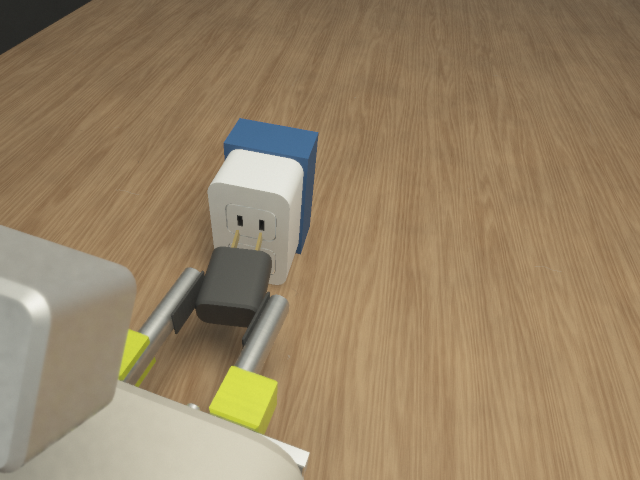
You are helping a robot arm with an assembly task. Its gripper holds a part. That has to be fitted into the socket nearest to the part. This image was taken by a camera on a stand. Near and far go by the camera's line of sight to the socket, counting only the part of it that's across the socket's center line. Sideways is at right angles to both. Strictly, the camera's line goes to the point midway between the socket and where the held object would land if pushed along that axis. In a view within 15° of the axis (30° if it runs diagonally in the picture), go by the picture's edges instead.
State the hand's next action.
Swing the part's back end 7 deg left, pivoting on its tip. Move the part 2.0 mm left and 1.0 mm towards the camera. Then guide it straight in.
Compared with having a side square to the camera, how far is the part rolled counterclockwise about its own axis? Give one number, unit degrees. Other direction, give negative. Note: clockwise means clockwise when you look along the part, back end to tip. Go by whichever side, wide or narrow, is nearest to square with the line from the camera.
12
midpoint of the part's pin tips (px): (249, 234)
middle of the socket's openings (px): (250, 223)
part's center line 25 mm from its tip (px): (240, 269)
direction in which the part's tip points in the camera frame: [0.09, -0.71, 0.70]
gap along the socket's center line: 7.5 mm
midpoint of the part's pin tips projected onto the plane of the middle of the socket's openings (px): (253, 225)
